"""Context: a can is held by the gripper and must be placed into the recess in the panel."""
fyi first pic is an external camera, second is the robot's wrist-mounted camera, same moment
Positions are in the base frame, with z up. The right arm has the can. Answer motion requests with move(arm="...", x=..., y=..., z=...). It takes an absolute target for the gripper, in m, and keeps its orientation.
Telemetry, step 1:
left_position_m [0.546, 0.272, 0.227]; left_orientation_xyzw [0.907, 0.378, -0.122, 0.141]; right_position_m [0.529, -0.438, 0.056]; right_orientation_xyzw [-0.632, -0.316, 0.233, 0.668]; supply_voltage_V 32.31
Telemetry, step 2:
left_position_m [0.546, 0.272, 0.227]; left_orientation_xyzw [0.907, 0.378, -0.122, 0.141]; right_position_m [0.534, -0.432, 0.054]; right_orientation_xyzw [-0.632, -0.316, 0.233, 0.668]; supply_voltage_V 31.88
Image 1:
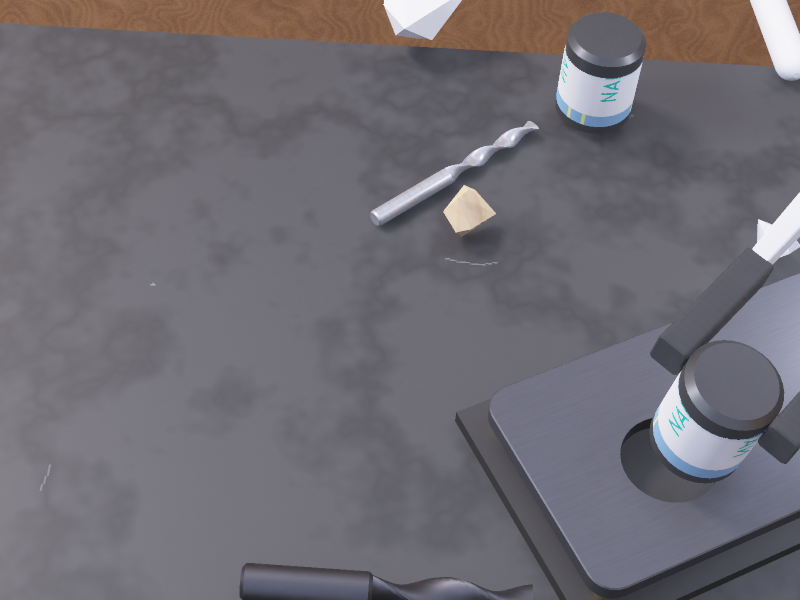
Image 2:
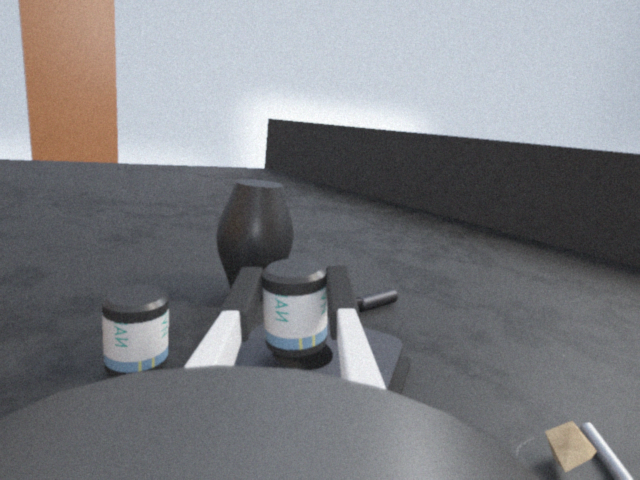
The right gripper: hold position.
move(arm="right", x=0.534, y=-0.432, z=0.054)

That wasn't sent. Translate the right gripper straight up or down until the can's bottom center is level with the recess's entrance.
move(arm="right", x=0.534, y=-0.432, z=0.047)
